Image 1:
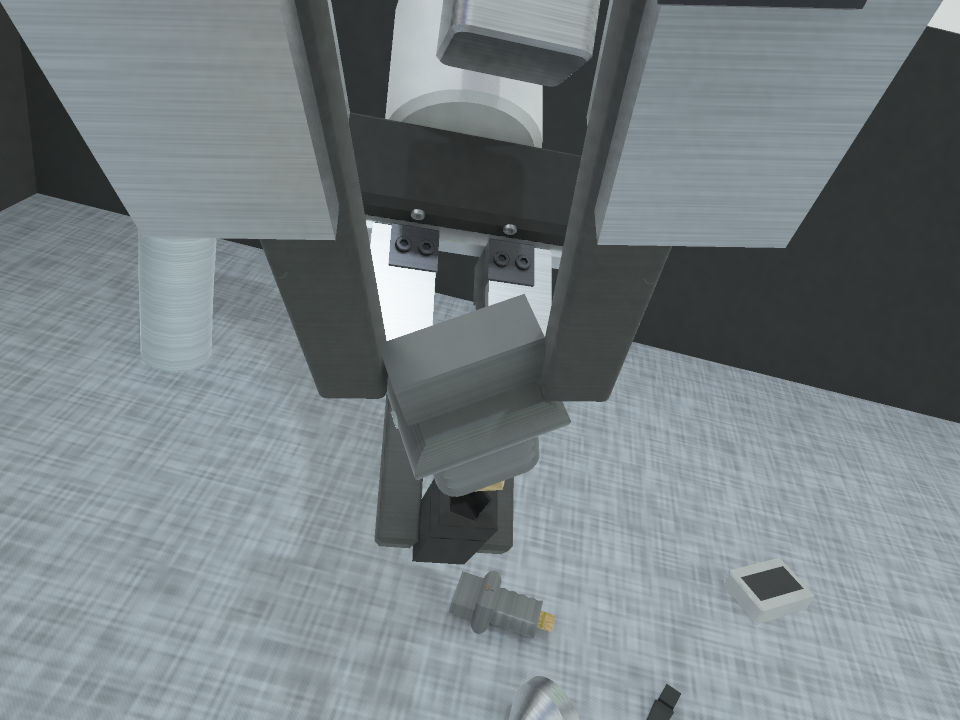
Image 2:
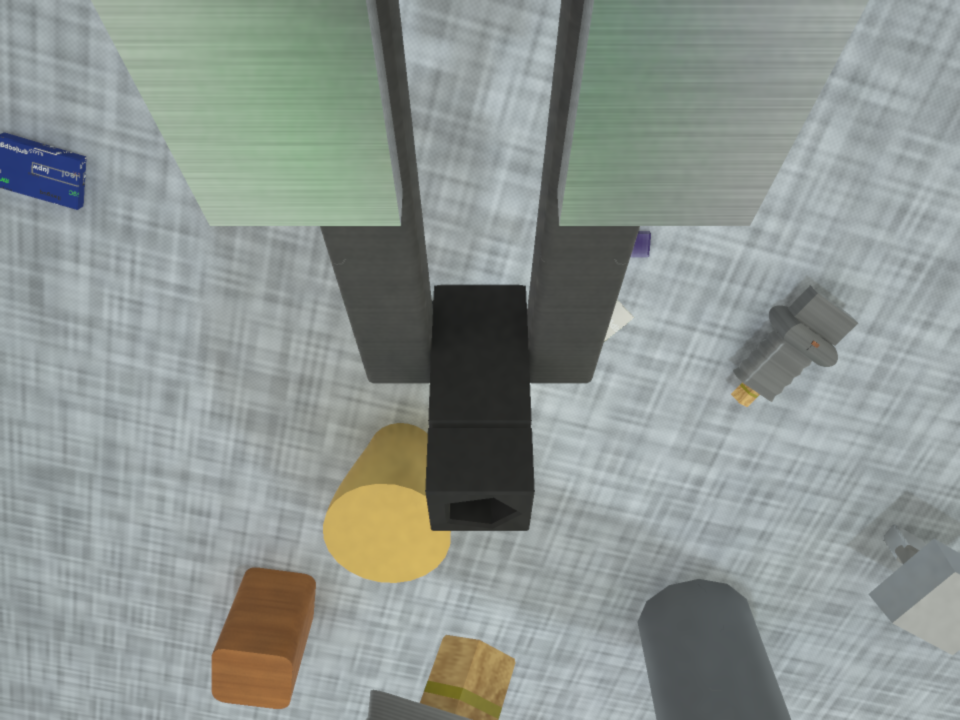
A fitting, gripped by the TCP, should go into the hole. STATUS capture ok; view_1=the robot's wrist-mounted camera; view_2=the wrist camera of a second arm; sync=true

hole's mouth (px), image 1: (468, 499)
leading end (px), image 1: (488, 473)
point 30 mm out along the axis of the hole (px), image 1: (496, 461)
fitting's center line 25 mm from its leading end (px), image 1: (480, 435)
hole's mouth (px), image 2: (480, 513)
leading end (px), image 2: (480, 649)
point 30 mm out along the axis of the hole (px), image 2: (480, 711)
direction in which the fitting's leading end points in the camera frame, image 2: [0.32, -0.79, 0.53]
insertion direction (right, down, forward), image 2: [0.00, -0.83, 0.55]
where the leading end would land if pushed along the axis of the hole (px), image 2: (480, 514)
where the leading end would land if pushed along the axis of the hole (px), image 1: (468, 499)

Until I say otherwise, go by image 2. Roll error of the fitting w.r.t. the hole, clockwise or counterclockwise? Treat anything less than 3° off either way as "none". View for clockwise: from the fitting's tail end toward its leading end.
counterclockwise

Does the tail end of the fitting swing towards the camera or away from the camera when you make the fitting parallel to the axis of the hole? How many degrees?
0°

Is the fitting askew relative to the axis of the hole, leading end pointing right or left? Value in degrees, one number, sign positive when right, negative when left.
19

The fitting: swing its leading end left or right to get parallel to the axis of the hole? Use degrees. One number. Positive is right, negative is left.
-19
